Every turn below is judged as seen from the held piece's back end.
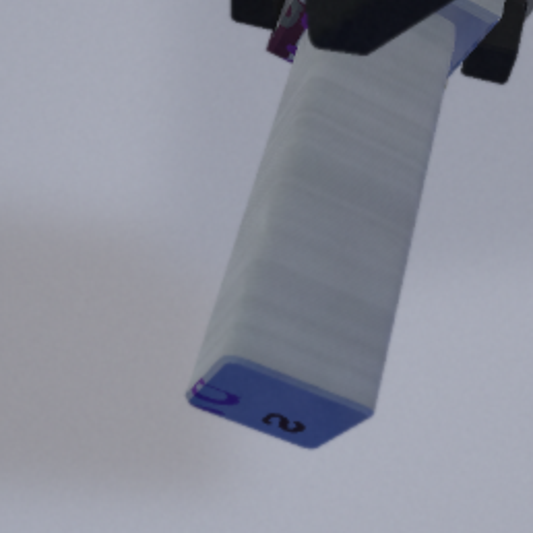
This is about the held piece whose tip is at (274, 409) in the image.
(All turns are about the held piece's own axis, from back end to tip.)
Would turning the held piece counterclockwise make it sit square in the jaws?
no
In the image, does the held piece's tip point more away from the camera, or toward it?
toward
